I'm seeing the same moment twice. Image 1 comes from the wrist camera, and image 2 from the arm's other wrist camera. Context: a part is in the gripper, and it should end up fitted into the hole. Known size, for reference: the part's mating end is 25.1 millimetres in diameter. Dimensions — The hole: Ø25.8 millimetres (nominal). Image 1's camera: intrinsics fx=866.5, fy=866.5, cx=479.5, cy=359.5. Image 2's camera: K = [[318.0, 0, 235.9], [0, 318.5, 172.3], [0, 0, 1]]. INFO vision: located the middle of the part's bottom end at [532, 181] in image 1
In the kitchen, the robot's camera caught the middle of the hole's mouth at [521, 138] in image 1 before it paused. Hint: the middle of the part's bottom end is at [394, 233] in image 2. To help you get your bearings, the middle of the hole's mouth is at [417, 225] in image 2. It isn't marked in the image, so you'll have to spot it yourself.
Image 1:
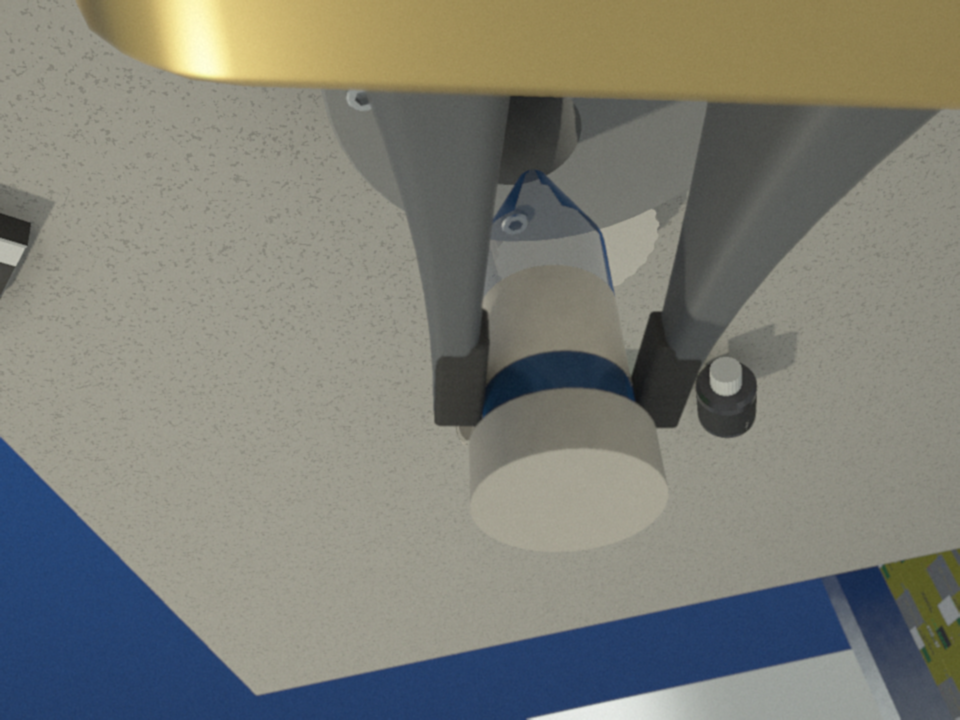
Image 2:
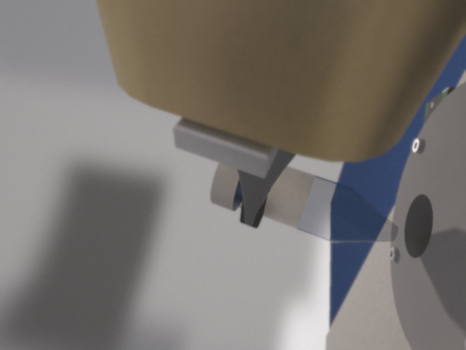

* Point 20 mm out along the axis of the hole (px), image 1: [543, 204]
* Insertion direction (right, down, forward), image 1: [-0.19, -0.80, 0.58]
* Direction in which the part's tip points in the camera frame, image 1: [-0.03, -0.76, 0.65]
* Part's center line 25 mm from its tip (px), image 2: [336, 212]
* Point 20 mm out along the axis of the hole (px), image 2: [366, 216]
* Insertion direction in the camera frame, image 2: [0.97, 0.17, -0.15]
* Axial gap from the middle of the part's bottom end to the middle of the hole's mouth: 6.6 mm
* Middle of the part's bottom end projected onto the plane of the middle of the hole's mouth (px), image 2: [411, 237]
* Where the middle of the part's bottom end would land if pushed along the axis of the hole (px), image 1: [525, 160]

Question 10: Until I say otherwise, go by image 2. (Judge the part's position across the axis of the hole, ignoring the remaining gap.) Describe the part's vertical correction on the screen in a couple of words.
Move it up

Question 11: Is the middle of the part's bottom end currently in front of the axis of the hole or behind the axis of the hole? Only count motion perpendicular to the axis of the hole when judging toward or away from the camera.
Behind

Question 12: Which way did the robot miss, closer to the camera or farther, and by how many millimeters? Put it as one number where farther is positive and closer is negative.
+4.1 mm

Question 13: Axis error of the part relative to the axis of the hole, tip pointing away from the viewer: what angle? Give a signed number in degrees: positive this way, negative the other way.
-2

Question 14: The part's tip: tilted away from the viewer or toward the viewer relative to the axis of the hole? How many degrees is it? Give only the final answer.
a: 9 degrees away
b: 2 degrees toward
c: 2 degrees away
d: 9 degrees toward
b

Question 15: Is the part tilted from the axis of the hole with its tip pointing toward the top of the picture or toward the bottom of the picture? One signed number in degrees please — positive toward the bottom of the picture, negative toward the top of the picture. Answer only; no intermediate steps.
10

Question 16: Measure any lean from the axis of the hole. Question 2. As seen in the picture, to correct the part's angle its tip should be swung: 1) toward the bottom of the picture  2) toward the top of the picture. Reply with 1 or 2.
2
